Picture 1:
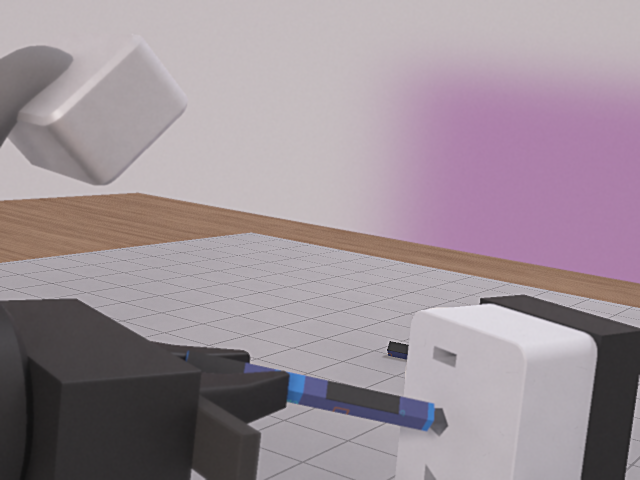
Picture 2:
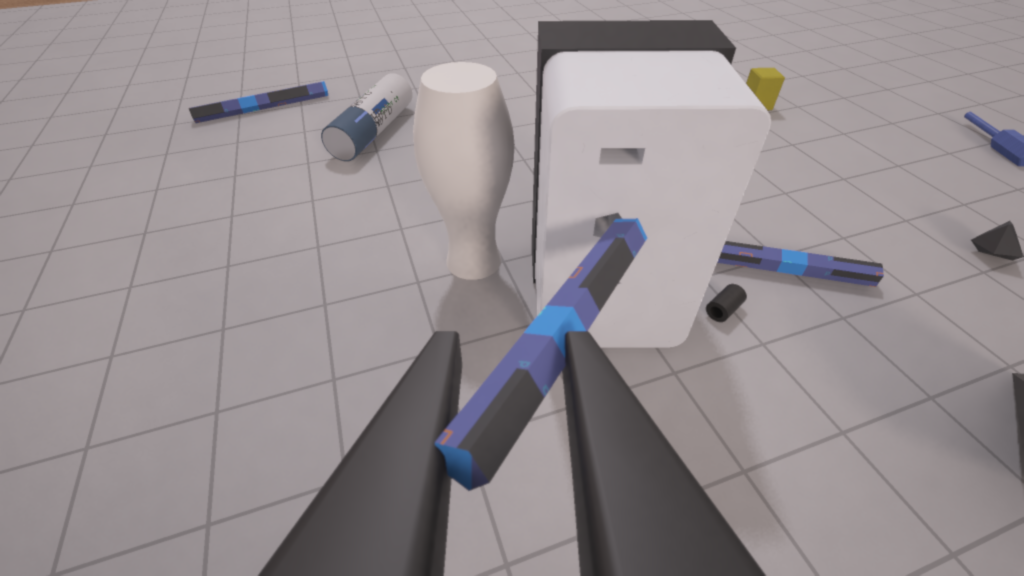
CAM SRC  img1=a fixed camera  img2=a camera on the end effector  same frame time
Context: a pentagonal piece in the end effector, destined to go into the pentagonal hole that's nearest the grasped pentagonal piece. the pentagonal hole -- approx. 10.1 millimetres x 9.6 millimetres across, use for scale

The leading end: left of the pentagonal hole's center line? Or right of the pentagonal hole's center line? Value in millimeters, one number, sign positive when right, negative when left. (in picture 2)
4.6
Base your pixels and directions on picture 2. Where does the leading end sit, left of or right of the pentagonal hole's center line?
Right
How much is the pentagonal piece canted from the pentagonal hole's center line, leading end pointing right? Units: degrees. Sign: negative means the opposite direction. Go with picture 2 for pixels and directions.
23
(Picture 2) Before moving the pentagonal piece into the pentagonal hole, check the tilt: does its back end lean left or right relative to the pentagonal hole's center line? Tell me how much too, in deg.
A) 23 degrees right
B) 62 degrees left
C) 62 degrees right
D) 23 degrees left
D
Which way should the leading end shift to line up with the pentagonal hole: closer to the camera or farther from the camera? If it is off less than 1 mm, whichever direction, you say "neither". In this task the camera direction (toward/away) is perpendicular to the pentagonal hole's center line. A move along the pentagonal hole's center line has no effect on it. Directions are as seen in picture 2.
Farther
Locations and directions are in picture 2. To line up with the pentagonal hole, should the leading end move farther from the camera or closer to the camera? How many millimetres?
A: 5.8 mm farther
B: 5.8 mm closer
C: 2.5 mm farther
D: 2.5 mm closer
C
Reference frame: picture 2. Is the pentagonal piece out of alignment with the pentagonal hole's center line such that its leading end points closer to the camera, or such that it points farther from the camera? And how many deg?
Farther, 20 degrees
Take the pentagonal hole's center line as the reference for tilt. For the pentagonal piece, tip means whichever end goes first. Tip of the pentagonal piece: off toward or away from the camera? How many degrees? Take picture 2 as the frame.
Away, 20°
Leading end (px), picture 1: (429, 416)
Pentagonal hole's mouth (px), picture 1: (437, 420)
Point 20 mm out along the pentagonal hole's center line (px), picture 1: (392, 429)
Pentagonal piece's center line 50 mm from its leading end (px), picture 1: (281, 384)
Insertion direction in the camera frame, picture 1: [0.80, -0.02, 0.60]
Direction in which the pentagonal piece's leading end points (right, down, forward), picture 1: [0.96, 0.23, 0.17]
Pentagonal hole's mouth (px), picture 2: (609, 227)
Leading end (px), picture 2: (628, 232)
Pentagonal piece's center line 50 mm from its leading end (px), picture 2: (549, 342)
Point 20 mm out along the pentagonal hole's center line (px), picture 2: (620, 276)
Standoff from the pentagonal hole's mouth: 7.4 mm
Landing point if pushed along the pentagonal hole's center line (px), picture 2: (624, 215)
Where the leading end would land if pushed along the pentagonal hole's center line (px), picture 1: (446, 413)
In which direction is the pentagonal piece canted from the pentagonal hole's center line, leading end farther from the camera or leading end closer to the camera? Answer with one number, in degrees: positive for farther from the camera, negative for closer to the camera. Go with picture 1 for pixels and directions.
-22
